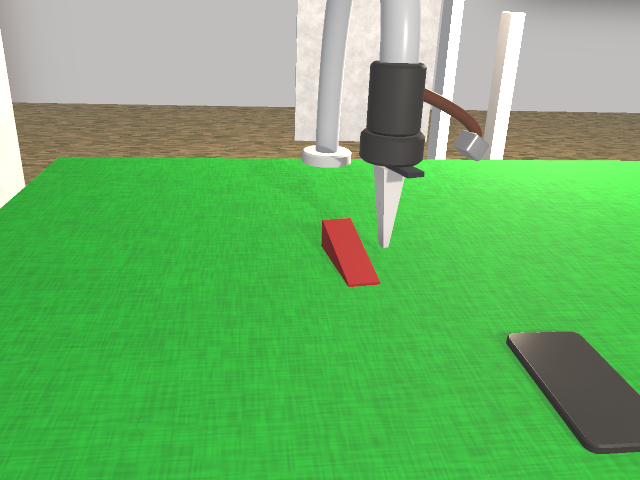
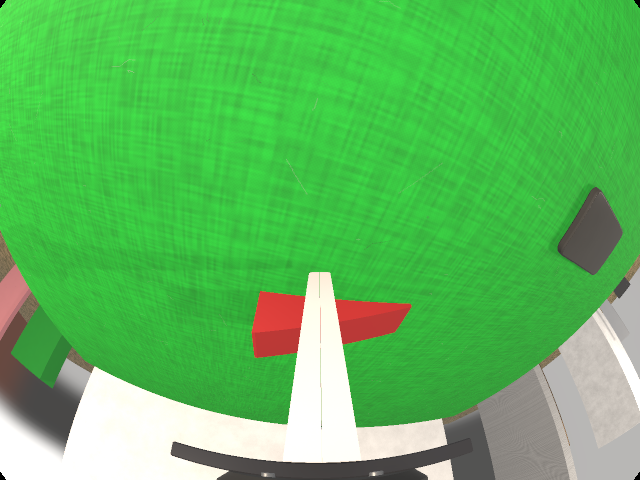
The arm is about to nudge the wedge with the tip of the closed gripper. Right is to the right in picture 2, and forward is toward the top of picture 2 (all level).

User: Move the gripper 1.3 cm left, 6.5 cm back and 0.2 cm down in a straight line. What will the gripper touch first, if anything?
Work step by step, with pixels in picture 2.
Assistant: Path of the gripper's tip: (319, 275) to (303, 332)
Height above the table: 0.9 cm to 0.7 cm
After 2.5 cm, a finger hits the wedge at (300, 327).
Answer: The wedge
